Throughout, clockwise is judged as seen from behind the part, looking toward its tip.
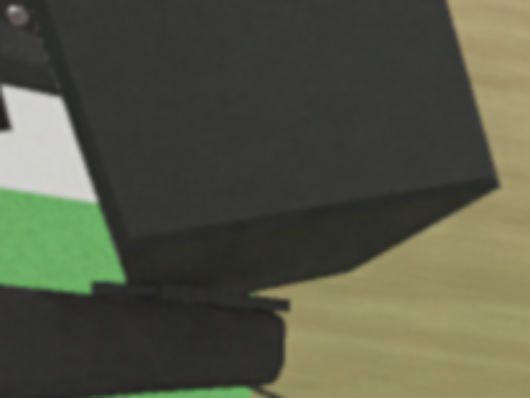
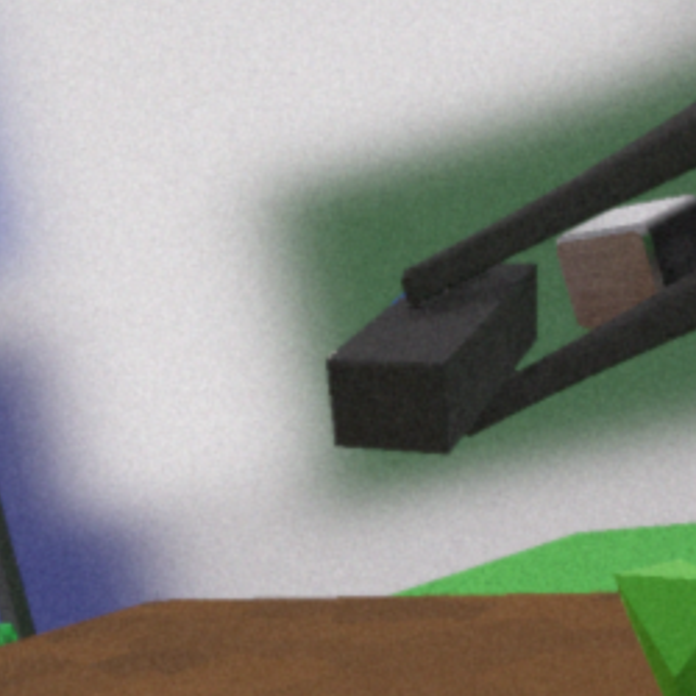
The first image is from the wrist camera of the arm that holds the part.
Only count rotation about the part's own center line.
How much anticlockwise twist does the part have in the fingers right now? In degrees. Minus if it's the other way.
+17
